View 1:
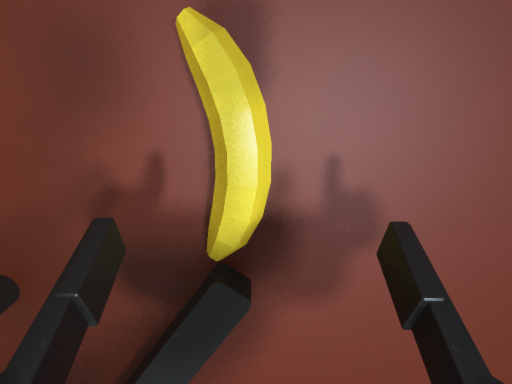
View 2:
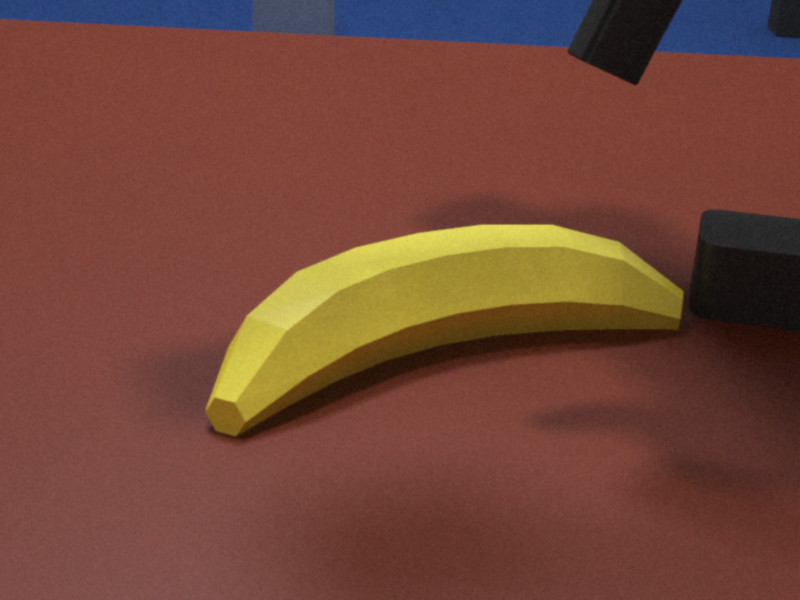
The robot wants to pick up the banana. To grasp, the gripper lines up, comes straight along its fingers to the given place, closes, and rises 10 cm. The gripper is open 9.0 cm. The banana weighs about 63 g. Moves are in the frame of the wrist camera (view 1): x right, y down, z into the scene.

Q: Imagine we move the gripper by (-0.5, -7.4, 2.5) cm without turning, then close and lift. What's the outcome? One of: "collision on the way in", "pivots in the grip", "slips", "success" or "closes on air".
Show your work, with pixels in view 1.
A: Open fingertips: (134, 49) and (348, 53)
Their height above the table: 4.0 cm
Way in: clear.
Between the pads: nothing. They close 1.5 cm short of it.
Answer: closes on air

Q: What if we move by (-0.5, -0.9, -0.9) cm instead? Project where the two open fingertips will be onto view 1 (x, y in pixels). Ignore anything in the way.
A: (94, 211) and (377, 215)
